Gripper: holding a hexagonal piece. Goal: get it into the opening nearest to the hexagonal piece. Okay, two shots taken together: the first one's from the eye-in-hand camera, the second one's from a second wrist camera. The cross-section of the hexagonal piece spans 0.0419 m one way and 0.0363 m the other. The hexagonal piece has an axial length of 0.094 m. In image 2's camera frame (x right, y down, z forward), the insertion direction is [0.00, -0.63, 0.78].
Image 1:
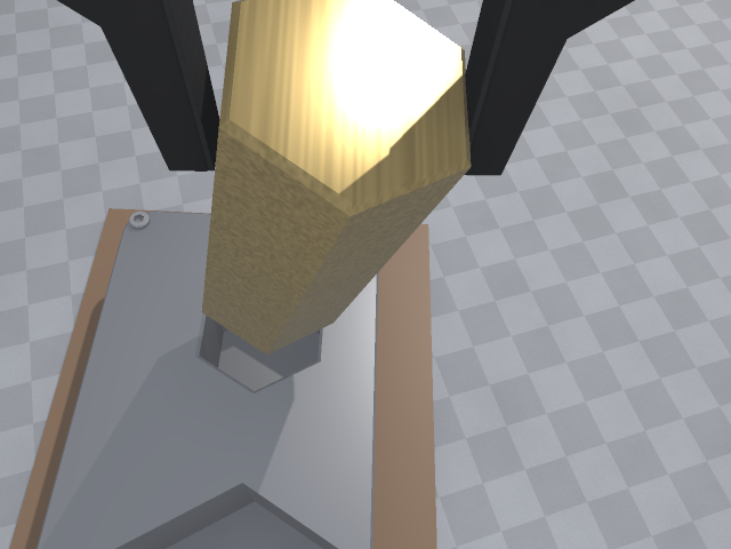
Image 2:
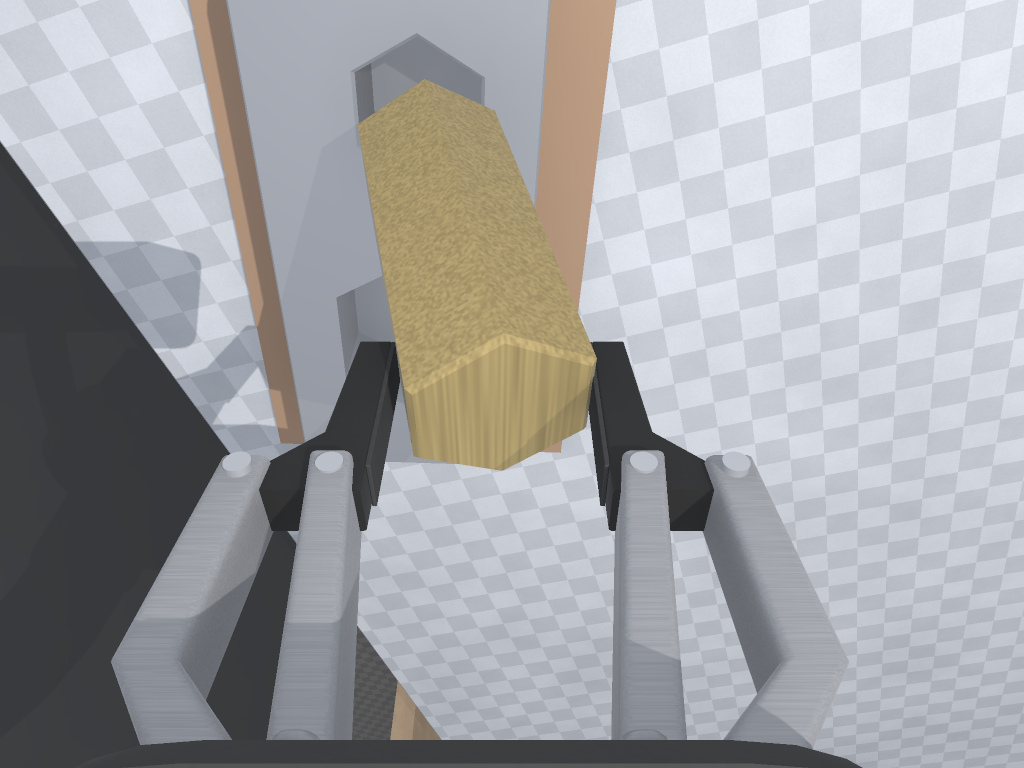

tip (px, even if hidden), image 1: (271, 283)
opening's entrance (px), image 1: (262, 325)
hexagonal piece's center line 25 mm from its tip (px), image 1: (284, 251)
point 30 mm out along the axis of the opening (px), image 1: (251, 281)
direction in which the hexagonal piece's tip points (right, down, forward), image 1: [-0.27, 0.32, 0.91]
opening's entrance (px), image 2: (419, 113)
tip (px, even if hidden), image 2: (429, 150)
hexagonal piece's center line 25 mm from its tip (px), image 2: (444, 204)
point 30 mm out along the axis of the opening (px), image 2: (408, 151)
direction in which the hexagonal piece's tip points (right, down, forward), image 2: [-0.22, -0.74, 0.63]
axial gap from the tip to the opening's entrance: 28.9 mm
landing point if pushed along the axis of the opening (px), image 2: (437, 113)
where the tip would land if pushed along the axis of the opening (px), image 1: (279, 326)

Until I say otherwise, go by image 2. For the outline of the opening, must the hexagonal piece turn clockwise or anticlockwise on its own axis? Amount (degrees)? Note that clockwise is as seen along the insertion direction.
3° clockwise

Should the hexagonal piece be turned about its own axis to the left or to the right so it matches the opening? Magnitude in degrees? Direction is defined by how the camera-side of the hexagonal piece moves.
3° right

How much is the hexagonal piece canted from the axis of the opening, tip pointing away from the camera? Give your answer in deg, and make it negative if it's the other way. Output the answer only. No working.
-6

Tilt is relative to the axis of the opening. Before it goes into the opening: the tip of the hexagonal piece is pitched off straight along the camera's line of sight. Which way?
Toward the lens

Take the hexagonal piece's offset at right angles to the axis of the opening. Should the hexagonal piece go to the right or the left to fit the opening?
It should go to the left.

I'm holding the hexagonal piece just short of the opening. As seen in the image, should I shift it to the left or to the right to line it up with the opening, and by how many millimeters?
To the left, 5.3 mm

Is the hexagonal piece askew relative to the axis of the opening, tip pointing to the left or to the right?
left

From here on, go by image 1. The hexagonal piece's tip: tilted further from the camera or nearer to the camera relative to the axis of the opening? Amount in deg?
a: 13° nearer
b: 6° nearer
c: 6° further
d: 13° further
d

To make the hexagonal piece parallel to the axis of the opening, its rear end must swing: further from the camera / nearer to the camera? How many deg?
13° further

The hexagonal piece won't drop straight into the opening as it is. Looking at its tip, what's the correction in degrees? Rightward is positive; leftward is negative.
+10°

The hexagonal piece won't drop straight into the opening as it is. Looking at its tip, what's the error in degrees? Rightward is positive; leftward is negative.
-10°
